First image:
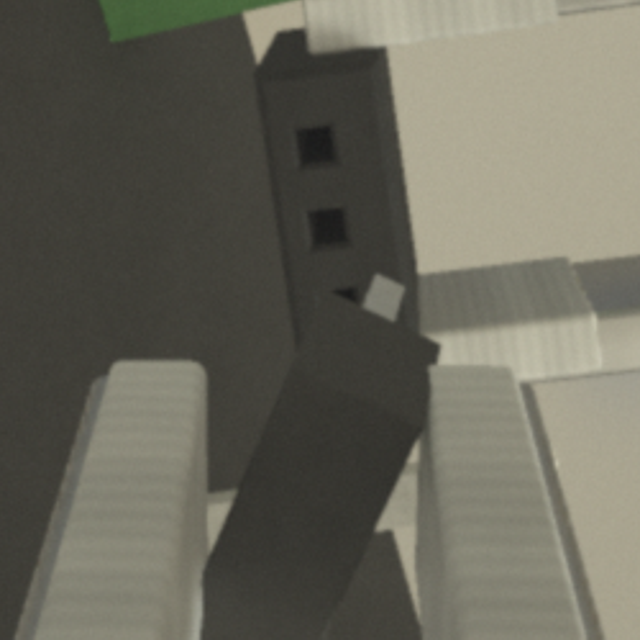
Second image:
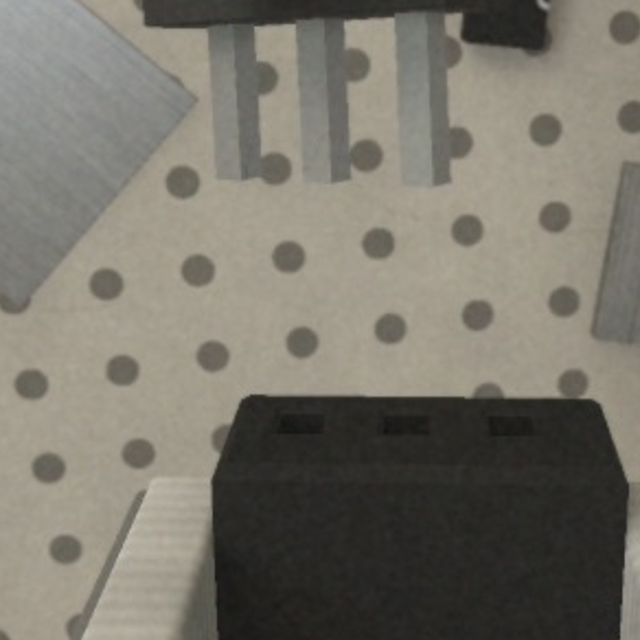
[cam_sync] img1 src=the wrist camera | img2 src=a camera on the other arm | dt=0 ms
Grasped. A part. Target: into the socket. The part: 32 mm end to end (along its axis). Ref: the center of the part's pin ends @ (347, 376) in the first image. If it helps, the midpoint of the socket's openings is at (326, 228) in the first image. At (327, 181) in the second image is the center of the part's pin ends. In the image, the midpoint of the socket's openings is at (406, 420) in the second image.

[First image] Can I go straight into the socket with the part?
No. Swing the part's back end 7.3 degrees to the right and 4.9 degrees nearer to the camera, pivoting on its leading end. Twist it 30.3 degrees anticlockwise, as seen from its back end. Move the part 5.3 mm to the left and 7.2 mm nearer to the camera. Then push it straight in.
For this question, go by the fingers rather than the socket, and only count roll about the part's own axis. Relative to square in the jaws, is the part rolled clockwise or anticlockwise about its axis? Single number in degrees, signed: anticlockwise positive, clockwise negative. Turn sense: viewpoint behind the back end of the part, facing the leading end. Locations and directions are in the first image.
-21.0
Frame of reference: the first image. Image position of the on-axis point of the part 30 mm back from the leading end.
(290, 540)
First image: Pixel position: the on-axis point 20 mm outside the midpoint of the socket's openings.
(316, 282)
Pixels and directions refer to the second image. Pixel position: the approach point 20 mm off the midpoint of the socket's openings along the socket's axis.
(407, 254)
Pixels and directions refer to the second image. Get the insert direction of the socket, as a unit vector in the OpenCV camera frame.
[-0.01, 0.97, 0.23]
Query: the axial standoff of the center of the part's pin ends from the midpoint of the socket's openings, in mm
29.1 mm
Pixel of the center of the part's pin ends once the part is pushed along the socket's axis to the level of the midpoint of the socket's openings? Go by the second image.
(330, 433)
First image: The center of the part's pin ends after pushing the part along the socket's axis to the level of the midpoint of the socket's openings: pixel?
(356, 282)
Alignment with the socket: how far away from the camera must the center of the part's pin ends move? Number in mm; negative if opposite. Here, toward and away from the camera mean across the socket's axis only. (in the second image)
2.7
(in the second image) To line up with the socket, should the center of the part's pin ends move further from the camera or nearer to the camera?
further
